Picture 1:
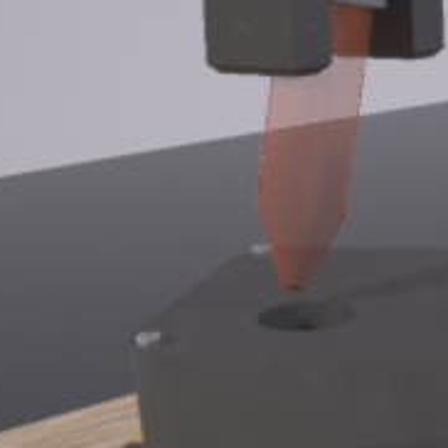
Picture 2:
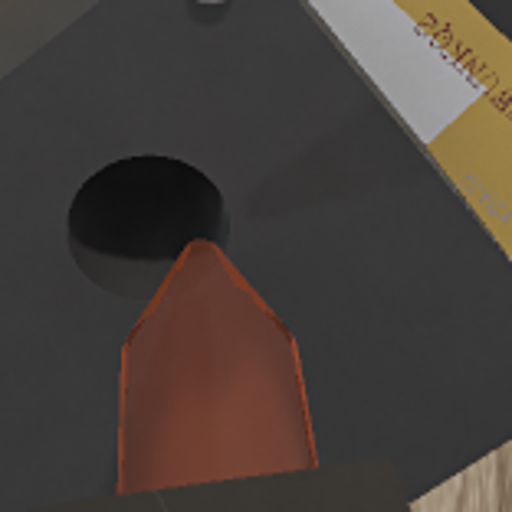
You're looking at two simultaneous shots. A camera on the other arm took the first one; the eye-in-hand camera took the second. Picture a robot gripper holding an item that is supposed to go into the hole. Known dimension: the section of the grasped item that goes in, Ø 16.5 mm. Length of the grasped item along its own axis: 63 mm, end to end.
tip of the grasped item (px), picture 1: (292, 288)
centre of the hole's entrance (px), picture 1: (306, 315)
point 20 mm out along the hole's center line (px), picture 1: (298, 206)
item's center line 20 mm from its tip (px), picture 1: (304, 179)
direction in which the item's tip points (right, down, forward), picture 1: [-0.13, 0.99, 0.10]
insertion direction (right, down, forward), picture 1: [0.03, 0.98, 0.19]
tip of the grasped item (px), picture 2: (201, 254)
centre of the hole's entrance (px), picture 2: (147, 229)
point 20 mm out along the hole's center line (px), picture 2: (159, 341)
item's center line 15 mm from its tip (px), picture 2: (209, 364)
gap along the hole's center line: 3.8 mm
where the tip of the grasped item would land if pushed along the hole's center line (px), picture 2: (198, 236)
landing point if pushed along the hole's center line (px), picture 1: (293, 308)
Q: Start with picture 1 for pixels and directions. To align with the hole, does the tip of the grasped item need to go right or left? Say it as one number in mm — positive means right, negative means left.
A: 2.2
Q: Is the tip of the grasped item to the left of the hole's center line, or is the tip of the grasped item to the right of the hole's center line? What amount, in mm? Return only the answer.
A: left, 2.2 mm
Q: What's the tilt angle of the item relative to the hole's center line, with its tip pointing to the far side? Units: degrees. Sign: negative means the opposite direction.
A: -3
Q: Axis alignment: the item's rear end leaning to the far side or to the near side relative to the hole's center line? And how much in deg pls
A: far side, 3°
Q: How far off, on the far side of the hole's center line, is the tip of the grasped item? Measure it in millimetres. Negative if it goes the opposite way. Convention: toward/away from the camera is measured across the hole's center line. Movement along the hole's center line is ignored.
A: 5.2
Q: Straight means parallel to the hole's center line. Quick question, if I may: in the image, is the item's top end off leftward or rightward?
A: It is off 10° rightward.
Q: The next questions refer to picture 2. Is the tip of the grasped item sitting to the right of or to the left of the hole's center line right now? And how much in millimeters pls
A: right, 5.3 mm
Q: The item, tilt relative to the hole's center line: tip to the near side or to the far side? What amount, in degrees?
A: near side, 10°
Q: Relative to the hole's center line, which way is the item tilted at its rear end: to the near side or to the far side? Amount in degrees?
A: far side, 10°
